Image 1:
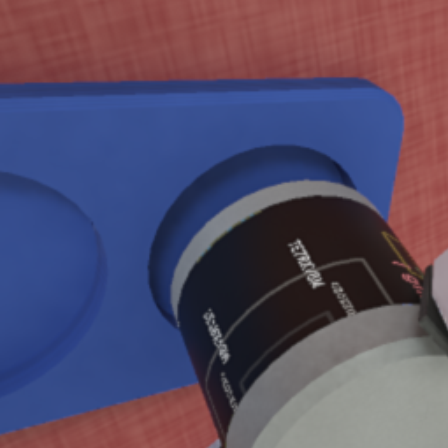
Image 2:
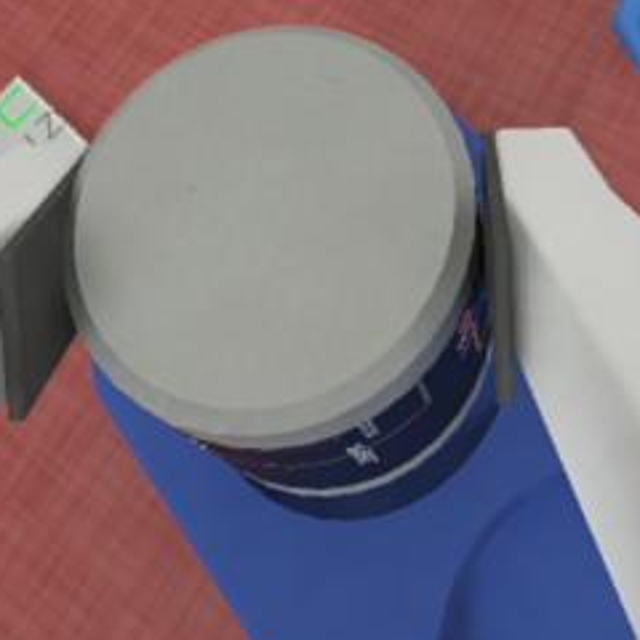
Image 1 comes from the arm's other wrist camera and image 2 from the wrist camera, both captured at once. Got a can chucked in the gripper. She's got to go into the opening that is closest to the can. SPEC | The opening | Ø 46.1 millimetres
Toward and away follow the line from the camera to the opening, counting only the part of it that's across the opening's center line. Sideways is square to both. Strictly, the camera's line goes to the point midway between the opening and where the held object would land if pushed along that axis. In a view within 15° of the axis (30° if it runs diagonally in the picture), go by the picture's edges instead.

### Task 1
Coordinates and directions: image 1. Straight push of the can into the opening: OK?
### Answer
Not yet. Tilt the can's back end 9° right and 3° closer to the camera, pivoting on its leading end. Then push it straight in.

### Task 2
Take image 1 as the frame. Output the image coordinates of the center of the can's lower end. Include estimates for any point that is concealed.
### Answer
(282, 266)

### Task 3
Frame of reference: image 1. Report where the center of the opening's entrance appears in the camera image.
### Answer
(263, 248)

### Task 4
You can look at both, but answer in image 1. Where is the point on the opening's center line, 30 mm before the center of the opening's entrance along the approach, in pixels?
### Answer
(334, 328)

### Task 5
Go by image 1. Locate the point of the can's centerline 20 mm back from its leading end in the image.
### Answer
(318, 334)

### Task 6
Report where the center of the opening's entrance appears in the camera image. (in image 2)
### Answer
(354, 337)

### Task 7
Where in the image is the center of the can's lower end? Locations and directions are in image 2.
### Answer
(336, 320)

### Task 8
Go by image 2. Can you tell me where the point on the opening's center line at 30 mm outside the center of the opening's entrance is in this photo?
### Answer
(278, 282)

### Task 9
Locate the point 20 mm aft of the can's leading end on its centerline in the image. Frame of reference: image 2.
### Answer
(310, 278)

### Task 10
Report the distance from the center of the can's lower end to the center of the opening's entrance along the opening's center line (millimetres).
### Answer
7

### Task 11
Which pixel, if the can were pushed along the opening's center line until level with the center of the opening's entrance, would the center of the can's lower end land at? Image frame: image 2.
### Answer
(353, 332)

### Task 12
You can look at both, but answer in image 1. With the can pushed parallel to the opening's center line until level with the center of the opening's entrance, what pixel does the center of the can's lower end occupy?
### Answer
(266, 248)

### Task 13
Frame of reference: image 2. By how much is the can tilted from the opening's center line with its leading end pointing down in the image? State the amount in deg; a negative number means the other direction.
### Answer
1
